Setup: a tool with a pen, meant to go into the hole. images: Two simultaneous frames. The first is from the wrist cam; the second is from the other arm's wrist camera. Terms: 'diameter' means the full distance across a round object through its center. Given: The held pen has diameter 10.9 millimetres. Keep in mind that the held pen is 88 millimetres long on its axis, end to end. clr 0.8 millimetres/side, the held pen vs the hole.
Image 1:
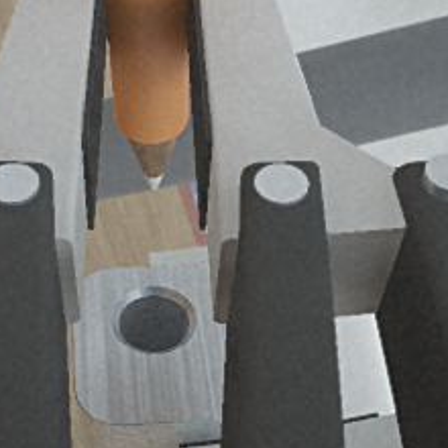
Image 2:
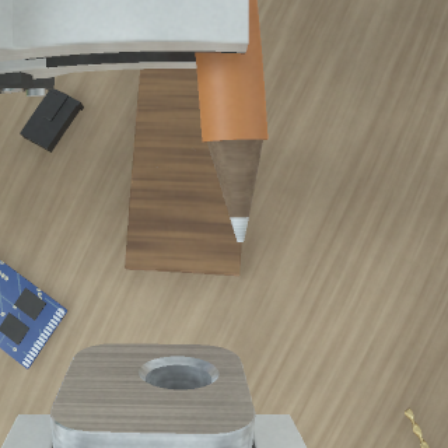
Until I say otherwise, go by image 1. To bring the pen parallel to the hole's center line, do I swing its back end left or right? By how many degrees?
1.7° right

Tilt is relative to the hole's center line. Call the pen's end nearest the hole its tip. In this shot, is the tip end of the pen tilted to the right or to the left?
It's tilted to the right.

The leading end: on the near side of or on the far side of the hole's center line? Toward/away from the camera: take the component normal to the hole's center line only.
far side

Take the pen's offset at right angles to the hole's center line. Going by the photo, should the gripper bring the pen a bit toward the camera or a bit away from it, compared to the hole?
A bit toward the camera, 10.1 mm.

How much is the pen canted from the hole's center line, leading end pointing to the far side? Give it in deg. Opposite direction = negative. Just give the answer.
4.8

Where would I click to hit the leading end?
(154, 186)

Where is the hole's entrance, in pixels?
(153, 319)

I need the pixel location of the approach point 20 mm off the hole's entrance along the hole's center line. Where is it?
(154, 252)

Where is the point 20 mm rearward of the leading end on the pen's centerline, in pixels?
(150, 103)

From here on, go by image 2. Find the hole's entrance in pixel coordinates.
(178, 371)

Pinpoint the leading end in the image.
(240, 241)

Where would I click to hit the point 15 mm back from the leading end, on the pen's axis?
(236, 154)

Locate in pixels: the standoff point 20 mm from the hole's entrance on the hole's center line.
(180, 266)

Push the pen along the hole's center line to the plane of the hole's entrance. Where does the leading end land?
(233, 374)

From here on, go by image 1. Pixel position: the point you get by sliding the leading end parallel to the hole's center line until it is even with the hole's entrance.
(153, 274)
